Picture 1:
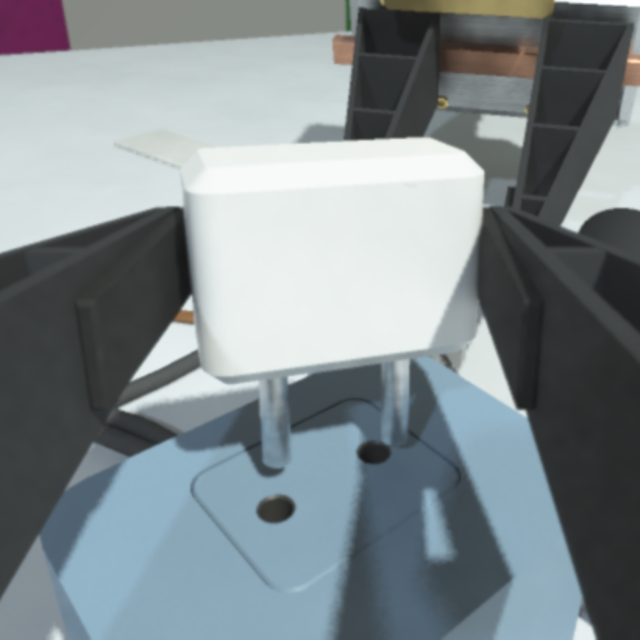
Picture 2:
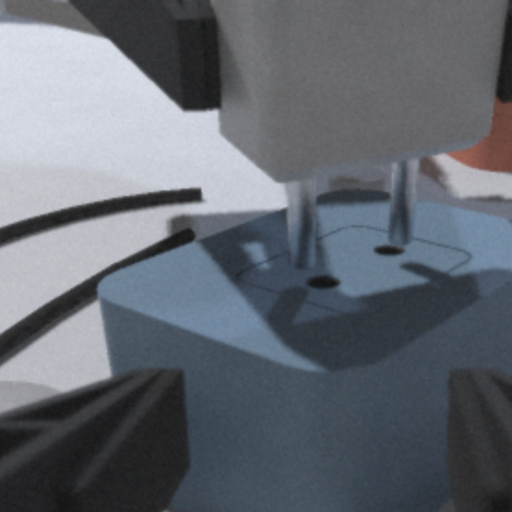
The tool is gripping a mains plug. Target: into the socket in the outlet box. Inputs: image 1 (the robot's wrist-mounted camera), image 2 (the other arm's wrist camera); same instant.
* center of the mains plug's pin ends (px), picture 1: (337, 451)
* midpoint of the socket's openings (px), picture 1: (327, 478)
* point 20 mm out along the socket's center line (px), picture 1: (324, 373)
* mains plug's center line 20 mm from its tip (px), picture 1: (334, 335)
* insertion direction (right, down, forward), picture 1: [-0.01, 0.89, 0.45]
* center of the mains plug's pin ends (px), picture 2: (352, 253)
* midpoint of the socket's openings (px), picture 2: (357, 265)
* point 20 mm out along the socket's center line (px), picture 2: (357, 147)
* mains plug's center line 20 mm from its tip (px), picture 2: (357, 135)
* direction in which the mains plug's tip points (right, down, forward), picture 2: [-0.06, 0.77, 0.64]
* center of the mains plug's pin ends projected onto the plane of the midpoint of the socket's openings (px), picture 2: (352, 271)
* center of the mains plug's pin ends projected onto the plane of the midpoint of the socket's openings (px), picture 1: (337, 467)
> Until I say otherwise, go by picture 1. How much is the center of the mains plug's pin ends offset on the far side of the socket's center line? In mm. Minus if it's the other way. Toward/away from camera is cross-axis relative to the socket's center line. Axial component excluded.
2.5
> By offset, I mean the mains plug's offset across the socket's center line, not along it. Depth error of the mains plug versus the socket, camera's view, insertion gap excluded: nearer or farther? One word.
farther
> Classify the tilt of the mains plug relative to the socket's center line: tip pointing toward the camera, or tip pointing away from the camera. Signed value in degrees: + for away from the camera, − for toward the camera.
-8
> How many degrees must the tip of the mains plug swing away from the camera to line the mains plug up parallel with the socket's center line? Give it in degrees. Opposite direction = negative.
8
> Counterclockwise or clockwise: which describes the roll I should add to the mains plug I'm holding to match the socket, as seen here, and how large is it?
Counterclockwise, 23°.
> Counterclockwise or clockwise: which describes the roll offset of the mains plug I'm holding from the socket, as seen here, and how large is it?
Clockwise, 23°.
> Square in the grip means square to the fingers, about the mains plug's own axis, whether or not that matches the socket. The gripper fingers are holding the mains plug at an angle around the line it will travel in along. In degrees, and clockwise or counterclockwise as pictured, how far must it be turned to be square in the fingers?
18 degrees, clockwise
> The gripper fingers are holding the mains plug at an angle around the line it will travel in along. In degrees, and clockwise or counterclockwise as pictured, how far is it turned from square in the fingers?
18 degrees, counterclockwise
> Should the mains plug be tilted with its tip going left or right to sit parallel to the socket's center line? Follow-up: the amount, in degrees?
0 degrees
